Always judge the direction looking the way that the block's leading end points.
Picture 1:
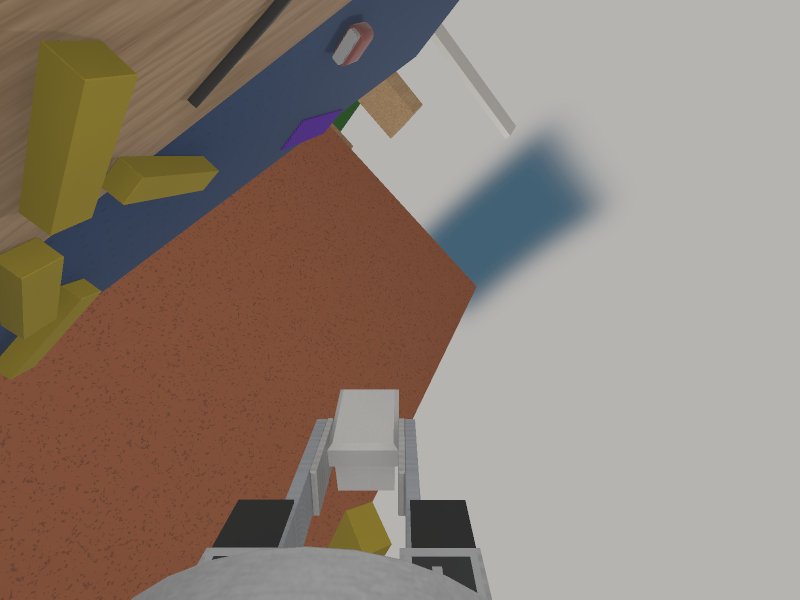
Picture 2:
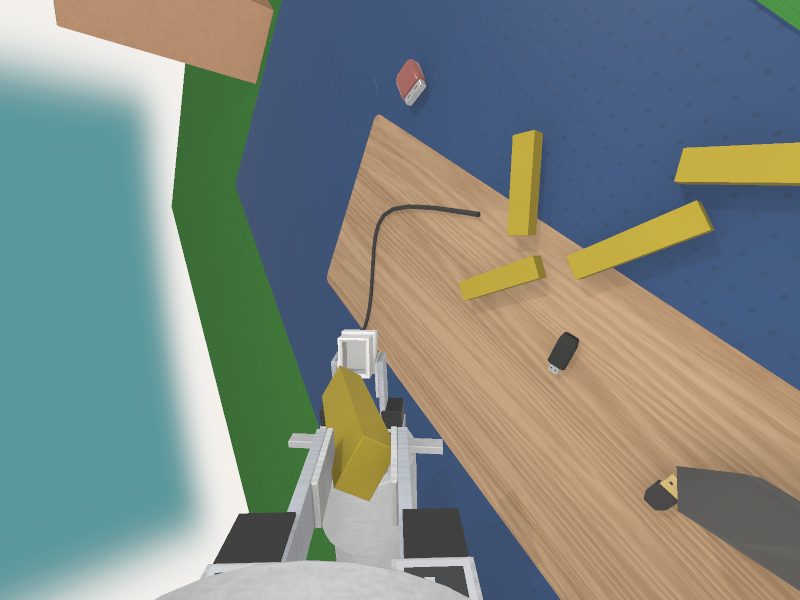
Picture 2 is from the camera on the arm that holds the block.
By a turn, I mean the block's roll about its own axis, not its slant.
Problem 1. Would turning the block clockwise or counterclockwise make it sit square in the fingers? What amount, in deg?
counterclockwise, 31.6°

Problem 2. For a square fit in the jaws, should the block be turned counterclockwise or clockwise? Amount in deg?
counterclockwise, 31.6°
